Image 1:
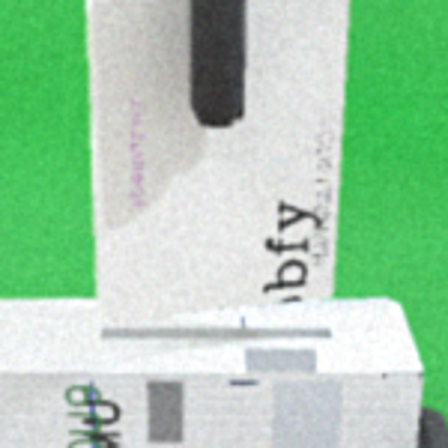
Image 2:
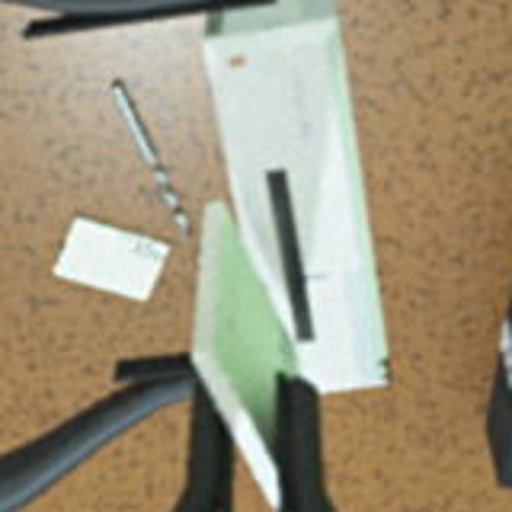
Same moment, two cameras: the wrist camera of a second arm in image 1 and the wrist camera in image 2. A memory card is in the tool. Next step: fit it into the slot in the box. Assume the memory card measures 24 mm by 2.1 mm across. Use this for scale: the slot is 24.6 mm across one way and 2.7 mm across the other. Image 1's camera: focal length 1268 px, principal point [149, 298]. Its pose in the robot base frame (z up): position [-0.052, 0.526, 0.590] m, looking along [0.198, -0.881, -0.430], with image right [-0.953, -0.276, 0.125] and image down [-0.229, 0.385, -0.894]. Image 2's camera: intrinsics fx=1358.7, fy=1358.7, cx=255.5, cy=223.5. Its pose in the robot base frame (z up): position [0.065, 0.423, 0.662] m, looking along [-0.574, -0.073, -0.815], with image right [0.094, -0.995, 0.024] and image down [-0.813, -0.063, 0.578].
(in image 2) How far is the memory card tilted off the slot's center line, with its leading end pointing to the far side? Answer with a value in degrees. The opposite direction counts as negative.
0
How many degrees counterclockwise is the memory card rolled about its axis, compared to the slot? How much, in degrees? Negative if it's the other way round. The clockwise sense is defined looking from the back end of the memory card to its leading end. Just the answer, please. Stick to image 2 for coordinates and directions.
+14
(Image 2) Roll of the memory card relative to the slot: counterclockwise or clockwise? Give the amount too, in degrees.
counterclockwise, 14°
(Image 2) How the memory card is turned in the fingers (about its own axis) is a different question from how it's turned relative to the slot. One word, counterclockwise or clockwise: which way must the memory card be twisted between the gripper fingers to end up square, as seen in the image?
clockwise
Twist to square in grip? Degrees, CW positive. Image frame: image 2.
+24°
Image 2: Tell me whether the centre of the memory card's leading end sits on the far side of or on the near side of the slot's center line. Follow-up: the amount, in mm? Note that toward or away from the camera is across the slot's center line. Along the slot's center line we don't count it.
far side, 0.5 mm
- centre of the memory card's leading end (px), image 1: [215, 307]
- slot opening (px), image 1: [216, 332]
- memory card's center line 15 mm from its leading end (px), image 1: [217, 166]
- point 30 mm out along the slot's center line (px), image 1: [219, 54]
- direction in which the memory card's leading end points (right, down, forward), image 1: [0.01, 0.90, 0.44]
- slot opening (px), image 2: [291, 259]
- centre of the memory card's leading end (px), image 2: [255, 284]
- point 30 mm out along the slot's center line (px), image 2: [296, 402]
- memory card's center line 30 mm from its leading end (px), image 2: [253, 437]
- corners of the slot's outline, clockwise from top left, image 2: [264, 170], [286, 167], [317, 342], [296, 345]
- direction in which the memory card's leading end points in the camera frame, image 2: [0.01, -0.46, 0.89]
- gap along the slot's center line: 5.2 mm
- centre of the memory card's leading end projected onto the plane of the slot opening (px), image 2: [255, 263]
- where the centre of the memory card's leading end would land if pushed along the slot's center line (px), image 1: [215, 352]
